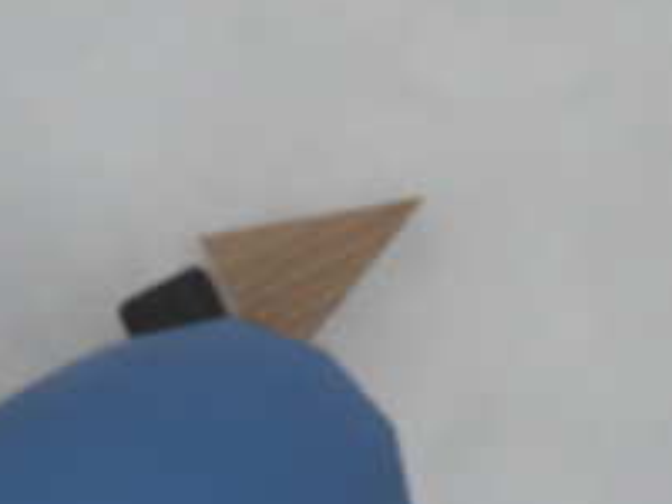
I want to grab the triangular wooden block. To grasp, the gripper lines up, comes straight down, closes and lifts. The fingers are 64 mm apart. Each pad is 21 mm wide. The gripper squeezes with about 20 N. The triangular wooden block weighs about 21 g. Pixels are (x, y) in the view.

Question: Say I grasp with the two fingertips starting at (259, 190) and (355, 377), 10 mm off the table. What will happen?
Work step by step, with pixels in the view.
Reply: Way in: clear.
The fingers overlap it by 12 mm from their tips.
Width at the pads: 40 mm
Once gripped, the pads press on it about 20° from head-on.
Weight: about 21 g
Center of mass: (302, 271), 1 mm horizontally from the middle of where it's gripped
The pads can hold that.
Answer: It's held firmly, and lifts cleanly.
